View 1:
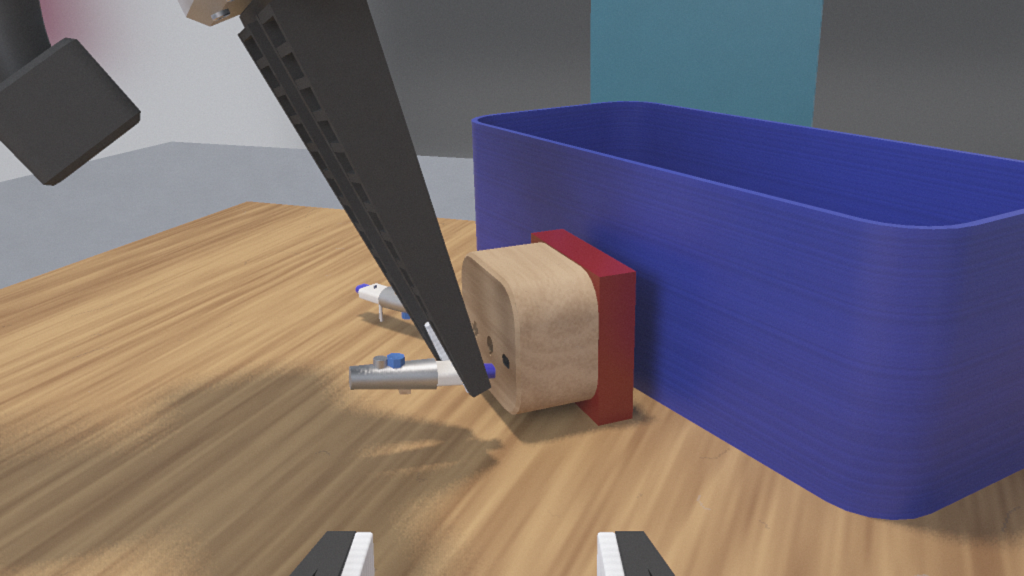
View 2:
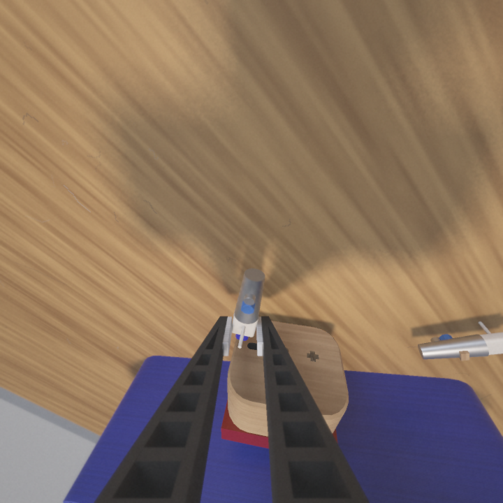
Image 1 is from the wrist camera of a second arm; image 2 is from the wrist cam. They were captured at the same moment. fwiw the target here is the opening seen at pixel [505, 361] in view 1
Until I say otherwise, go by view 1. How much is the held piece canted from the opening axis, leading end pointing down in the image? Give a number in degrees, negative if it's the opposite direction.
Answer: 7
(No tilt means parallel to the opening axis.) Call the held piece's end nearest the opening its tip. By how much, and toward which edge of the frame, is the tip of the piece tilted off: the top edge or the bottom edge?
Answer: 7° toward the bottom edge
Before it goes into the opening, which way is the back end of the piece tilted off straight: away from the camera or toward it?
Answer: The back end is tilted 3° away from the camera.
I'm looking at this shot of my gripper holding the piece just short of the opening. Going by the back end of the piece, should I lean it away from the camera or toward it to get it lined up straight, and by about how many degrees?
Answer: Toward the camera, 3°
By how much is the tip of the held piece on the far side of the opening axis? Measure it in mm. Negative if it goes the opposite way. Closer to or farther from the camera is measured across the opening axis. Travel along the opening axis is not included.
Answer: -6
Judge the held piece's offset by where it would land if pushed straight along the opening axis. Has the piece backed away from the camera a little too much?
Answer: No
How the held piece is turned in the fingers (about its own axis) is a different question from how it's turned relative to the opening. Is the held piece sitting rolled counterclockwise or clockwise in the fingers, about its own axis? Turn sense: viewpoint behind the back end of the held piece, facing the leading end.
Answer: Clockwise
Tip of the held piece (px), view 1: (493, 370)
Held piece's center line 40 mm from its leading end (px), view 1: (357, 377)
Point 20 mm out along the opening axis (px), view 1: (443, 372)
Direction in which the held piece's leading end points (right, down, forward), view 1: [0.96, -0.02, 0.27]
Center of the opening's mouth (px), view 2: (253, 346)
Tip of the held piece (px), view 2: (241, 337)
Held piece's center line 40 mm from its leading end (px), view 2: (253, 278)
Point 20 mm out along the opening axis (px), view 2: (256, 318)
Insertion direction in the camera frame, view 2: [-0.05, 0.84, 0.54]
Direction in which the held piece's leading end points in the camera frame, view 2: [-0.14, 0.77, 0.63]
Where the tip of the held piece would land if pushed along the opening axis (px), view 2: (241, 345)
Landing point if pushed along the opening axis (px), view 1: (513, 367)
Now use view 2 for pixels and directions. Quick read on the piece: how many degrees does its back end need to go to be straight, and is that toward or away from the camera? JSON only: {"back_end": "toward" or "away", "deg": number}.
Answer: {"back_end": "away", "deg": 6}
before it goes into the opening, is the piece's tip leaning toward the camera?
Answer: no
